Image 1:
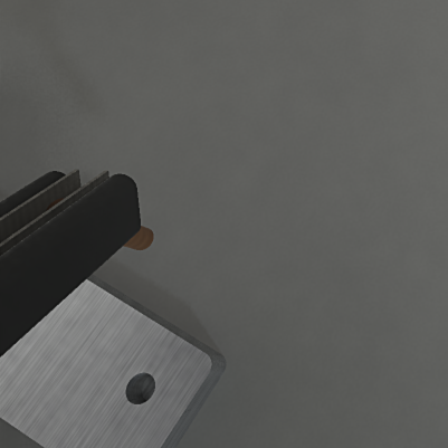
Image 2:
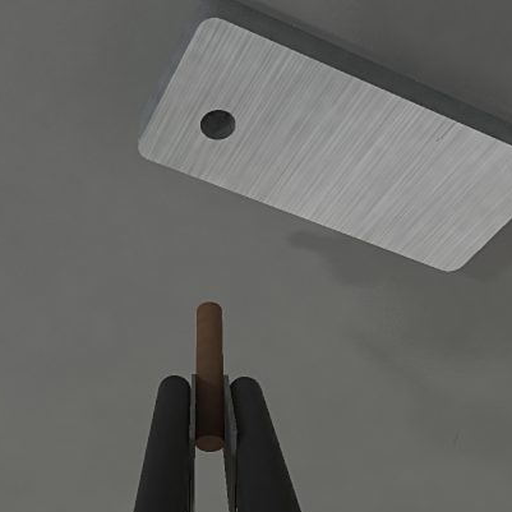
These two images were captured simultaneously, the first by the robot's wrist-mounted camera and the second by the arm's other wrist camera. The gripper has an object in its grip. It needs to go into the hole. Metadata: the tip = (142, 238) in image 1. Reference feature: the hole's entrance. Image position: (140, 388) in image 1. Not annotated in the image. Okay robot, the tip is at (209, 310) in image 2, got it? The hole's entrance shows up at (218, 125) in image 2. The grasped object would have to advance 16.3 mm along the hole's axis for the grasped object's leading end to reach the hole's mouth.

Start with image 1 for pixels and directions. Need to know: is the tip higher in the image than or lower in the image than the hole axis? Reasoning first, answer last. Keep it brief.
Tip at (142, 238), hole at (140, 388)
Gap along the axis ≈ 16.3 mm
Pushed straight in, it lands at (178, 251)
Its miss has a component of 143.3 px up in the image
Scale that way ≈ 5.29 px/mm
Offset = 143.3 / 5.29 = 27.1 mm
Answer: Higher
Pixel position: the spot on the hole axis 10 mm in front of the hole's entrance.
(114, 390)
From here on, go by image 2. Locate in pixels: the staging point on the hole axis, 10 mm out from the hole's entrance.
(218, 162)
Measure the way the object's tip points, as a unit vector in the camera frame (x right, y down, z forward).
[0.05, -0.72, 0.69]
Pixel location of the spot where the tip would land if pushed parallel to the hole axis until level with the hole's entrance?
(209, 246)
